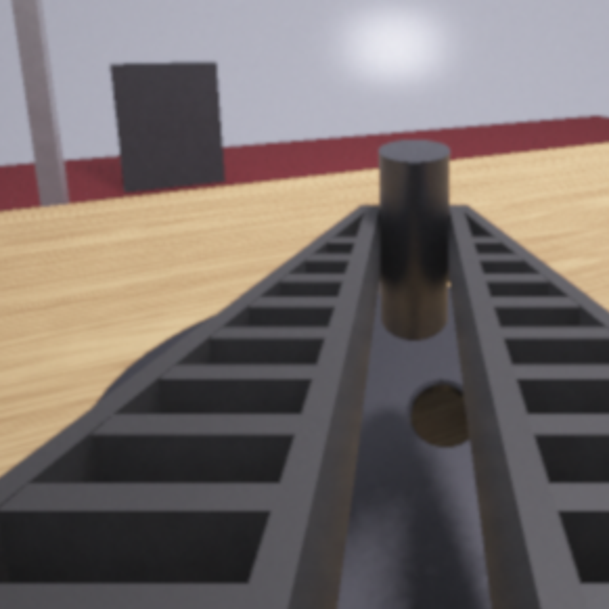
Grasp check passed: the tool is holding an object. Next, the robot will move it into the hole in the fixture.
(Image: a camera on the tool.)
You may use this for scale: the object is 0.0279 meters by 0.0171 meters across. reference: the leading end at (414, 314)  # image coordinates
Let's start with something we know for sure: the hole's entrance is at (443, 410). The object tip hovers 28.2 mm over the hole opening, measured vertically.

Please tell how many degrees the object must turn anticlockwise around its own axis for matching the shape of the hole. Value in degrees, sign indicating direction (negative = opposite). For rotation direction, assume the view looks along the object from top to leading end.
0
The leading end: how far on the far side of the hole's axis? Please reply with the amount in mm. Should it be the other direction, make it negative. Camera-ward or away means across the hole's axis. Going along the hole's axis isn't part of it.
-1
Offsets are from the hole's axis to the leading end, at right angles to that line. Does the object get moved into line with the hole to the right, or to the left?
right
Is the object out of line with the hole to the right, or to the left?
left
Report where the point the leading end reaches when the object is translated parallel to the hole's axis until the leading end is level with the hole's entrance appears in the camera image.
(414, 412)
